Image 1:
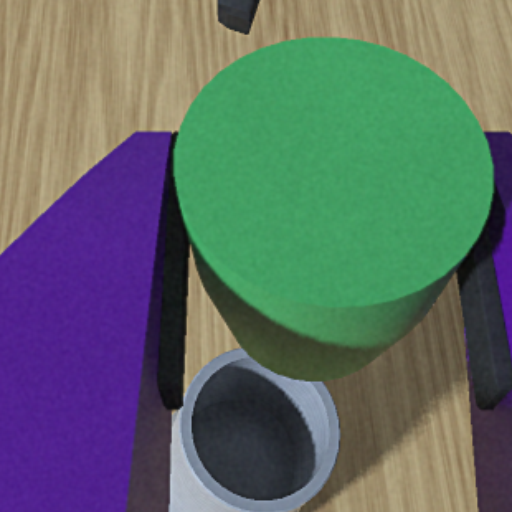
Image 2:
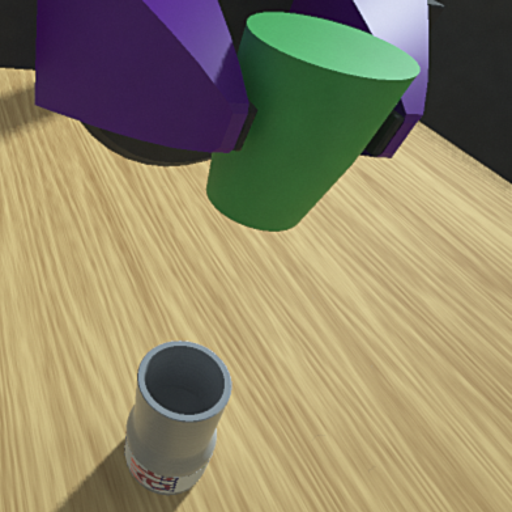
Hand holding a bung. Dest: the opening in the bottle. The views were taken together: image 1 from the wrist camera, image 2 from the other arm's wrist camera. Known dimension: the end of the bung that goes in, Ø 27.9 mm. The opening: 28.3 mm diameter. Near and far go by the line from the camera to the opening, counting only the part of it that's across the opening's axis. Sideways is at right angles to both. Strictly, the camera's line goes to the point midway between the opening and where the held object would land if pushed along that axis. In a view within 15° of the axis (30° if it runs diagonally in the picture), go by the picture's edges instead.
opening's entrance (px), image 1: (261, 425)
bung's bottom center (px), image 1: (310, 294)
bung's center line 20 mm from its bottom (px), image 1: (322, 218)
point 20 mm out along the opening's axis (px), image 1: (281, 396)
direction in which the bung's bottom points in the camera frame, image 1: [0.00, 0.55, 0.84]
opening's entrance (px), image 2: (184, 378)
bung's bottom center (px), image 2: (253, 200)
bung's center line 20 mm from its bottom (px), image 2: (296, 111)
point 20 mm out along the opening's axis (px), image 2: (192, 346)
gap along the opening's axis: 72.2 mm
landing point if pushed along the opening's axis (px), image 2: (201, 368)
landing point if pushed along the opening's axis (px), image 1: (224, 437)
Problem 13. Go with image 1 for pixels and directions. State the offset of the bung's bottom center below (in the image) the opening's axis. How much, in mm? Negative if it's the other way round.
2.6
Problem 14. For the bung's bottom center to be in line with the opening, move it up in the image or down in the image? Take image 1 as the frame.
up
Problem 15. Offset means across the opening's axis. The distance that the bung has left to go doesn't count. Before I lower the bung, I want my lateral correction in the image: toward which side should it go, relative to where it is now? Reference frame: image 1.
The right.
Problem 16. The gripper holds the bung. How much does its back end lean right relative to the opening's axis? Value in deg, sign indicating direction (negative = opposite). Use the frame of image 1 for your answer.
-10
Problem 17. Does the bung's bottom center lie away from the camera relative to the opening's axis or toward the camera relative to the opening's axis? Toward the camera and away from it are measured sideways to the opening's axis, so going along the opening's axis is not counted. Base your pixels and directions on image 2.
away
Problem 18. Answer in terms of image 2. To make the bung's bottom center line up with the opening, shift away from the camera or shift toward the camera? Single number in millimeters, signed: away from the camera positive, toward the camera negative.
-6.2
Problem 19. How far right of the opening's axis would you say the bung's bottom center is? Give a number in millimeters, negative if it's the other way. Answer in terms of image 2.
5.0
